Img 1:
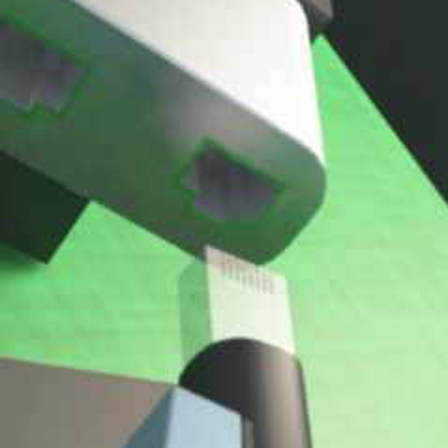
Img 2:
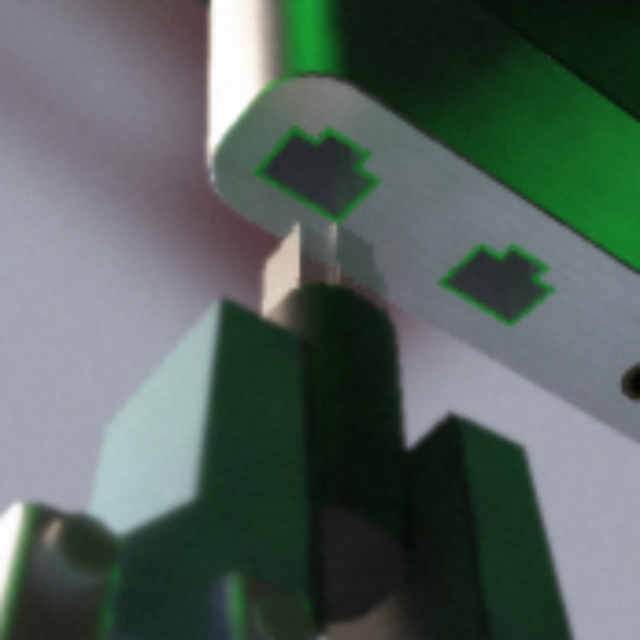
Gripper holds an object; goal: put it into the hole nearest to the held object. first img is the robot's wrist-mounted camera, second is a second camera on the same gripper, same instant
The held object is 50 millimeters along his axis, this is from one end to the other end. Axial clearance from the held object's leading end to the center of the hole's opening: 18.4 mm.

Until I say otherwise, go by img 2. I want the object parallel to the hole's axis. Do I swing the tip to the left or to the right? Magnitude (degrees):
2° left
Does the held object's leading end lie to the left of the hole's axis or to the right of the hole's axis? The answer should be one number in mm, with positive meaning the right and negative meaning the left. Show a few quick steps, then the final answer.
Tip at (325, 269), hole at (317, 176)
Gap along the axis ≈ 18.4 mm
Pushed straight in, it lands at (319, 168)
Its miss has a component of 2.7 px to the right
Scale that way ≈ 8.32 px/mm
Offset = 2.7 / 8.32 = 0.3 mm
Final answer: +0.3
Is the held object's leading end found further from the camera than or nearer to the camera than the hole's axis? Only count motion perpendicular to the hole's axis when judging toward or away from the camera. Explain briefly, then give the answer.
Img 2: tip at (325, 269), hole at (317, 176)
Img 1: tip at (231, 276), hole at (229, 184)
Let g be the gap along the axis, d the offset away from img 2's camera, and s the offset to the right in img 2
s ≈ 0.3 mm
In img 2 it looks 10.2 mm out along the axis: 0.6 g + 0.8 d = 10.2
In img 1 it looks 10.8 mm out along the axis: 0.53 g - 0.84 d + 0.06 s = 10.8
Solving: g = 18.5 mm, d = -1.1 mm
Final answer: Nearer
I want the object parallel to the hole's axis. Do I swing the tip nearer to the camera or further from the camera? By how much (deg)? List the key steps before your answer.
If it were straight, the object would be seen about 41° from end-on
It's seen about 29° from end-on
Its tail end leans 41 - 29 = 12° nearer to the camera, so its tip points further from the camera
Final answer: 12° nearer
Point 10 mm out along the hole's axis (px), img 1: (231, 228)
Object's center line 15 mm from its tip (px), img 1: (240, 373)
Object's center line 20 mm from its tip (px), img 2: (325, 368)
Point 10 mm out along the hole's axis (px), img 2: (320, 229)
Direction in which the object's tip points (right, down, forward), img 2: [0.05, -0.62, 0.79]
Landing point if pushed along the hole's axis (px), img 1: (228, 192)
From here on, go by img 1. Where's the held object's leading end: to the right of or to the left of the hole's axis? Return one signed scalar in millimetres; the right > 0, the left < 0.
-0.2
